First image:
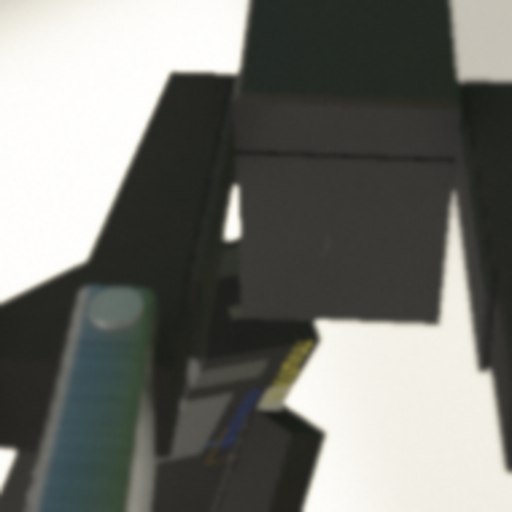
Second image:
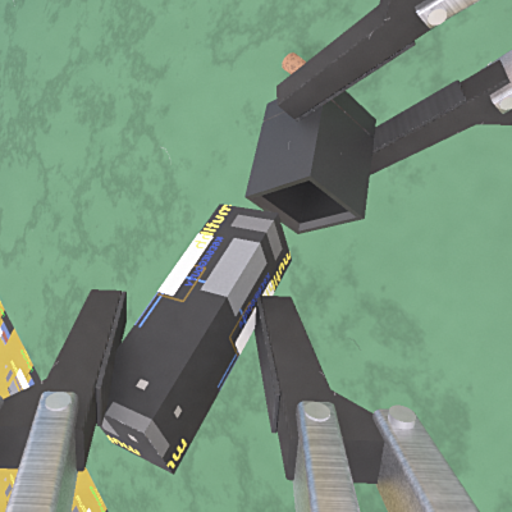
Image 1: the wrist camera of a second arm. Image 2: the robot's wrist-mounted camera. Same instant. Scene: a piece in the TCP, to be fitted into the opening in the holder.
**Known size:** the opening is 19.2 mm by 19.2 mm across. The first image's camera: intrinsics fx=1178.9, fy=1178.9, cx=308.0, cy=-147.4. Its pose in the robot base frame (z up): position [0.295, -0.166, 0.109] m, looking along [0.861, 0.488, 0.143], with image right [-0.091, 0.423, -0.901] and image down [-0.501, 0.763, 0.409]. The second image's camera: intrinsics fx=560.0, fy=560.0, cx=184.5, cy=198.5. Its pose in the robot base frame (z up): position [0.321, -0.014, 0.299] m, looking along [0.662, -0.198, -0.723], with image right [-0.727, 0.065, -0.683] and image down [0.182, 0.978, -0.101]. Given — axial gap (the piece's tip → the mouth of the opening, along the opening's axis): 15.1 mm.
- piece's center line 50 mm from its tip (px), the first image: (162, 456)
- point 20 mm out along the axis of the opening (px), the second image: (292, 266)
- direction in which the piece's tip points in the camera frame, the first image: [0.32, -0.77, -0.55]
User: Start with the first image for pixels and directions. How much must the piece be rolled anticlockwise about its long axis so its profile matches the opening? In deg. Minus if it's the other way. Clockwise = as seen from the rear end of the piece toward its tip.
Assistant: 24
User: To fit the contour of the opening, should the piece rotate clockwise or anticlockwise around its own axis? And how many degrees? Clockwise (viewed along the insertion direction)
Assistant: anticlockwise, 24°
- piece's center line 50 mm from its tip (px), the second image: (163, 379)
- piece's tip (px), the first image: (246, 292)
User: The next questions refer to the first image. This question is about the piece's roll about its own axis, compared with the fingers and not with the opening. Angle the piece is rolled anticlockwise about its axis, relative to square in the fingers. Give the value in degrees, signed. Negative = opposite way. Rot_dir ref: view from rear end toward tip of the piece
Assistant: 22
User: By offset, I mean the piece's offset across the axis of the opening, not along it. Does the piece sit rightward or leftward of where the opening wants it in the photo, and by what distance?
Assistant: Leftward, 13.9 mm
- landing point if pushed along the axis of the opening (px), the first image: (243, 222)
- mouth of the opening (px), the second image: (303, 207)
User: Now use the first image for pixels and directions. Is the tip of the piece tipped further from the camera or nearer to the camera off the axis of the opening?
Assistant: nearer
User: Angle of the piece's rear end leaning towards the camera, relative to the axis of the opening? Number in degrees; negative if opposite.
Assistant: -4
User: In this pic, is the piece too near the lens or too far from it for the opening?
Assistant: Too far
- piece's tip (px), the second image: (255, 231)
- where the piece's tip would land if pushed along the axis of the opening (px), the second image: (265, 187)
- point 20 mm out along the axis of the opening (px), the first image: (340, 333)
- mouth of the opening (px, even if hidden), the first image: (342, 241)
